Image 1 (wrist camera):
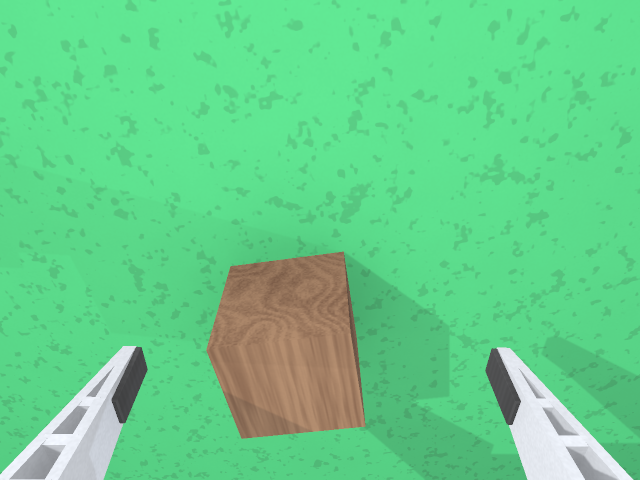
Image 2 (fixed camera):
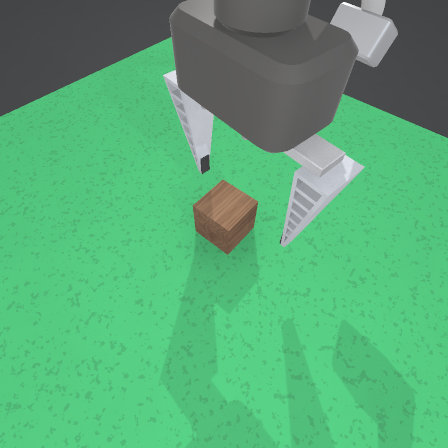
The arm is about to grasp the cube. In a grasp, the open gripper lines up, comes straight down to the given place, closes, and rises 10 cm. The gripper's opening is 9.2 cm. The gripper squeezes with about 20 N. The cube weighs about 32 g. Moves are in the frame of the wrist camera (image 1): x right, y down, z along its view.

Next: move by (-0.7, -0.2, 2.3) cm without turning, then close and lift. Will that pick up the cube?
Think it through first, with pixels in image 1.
Open fingertips: (150, 331) and (438, 332)
Their height above the table: 1.5 cm
Way in: clear.
The fingers overlap it by 2.2 cm from their tips.
Width at the pads: 3.9 cm
Once gripped, the pads press on it about 10° from head-on.
Weight: about 32 g
Center of mass: (294, 342), 0.1 cm horizontally from the middle of where it's gripped
The pads can hold that.
Answer: Yes.
